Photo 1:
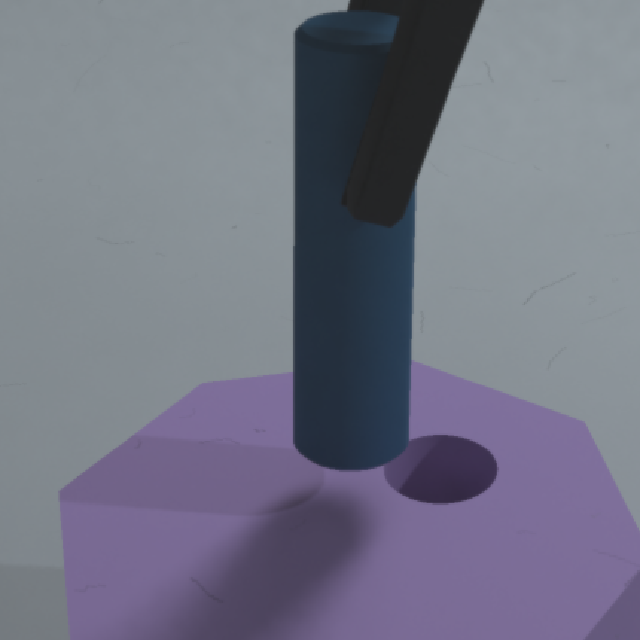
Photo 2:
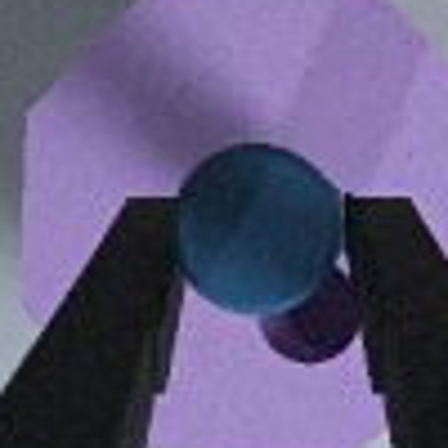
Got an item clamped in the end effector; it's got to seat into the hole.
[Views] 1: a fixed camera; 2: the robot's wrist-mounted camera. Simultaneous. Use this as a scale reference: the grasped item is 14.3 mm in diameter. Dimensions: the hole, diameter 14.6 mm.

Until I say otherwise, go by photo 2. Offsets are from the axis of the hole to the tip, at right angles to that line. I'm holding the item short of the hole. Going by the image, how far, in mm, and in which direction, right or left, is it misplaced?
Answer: 1 mm, left
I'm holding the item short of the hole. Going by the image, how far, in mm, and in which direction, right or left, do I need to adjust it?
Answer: 1 mm, right
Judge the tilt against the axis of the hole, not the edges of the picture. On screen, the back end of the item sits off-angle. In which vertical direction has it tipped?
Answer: Down
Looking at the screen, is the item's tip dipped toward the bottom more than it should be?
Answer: No
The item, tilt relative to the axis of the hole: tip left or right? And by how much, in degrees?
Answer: Left, 5 degrees
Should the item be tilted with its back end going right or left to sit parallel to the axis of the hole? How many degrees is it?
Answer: Left, 5 degrees
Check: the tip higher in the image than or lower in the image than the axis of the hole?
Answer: Higher
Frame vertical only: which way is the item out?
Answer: Toward the top
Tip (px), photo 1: [351, 444]
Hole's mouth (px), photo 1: [440, 468]
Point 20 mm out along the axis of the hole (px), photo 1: [442, 336]
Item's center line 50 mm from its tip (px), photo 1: [357, 61]
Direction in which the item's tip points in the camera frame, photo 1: [-0.05, 0.93, 0.38]
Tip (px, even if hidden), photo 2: [296, 223]
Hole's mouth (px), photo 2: [308, 311]
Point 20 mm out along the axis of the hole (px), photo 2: [283, 318]
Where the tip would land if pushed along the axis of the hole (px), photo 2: [303, 225]
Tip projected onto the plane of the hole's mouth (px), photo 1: [351, 485]
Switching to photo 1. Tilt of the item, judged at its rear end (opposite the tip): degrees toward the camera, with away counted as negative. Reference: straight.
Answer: -6°
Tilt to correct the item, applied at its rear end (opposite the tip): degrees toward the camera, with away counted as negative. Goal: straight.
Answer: 6°
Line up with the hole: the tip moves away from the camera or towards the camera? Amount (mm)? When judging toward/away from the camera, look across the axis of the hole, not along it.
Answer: Away, 3 mm
